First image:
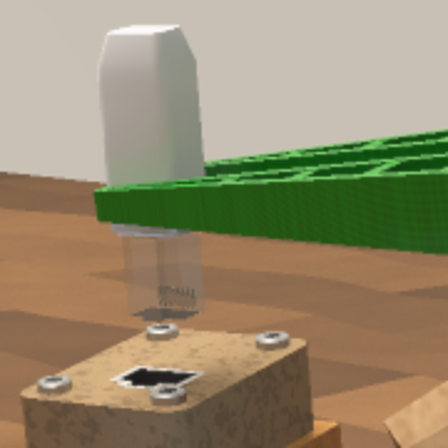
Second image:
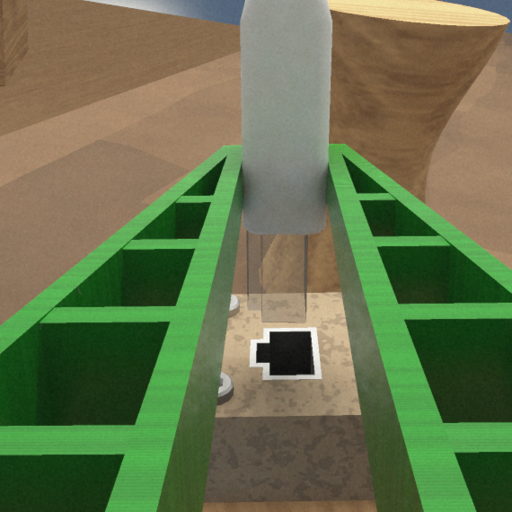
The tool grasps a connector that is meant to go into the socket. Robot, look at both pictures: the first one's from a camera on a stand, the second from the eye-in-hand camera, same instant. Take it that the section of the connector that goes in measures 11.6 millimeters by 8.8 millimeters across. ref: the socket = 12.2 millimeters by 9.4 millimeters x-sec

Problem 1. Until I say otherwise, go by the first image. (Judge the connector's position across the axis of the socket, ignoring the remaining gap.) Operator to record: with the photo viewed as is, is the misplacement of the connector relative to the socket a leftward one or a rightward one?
Rightward
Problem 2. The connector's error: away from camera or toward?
Toward the camera.
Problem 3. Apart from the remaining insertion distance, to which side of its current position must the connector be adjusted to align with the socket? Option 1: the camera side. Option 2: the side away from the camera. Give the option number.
2
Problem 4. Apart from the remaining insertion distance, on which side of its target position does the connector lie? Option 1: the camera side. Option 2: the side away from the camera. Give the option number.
1
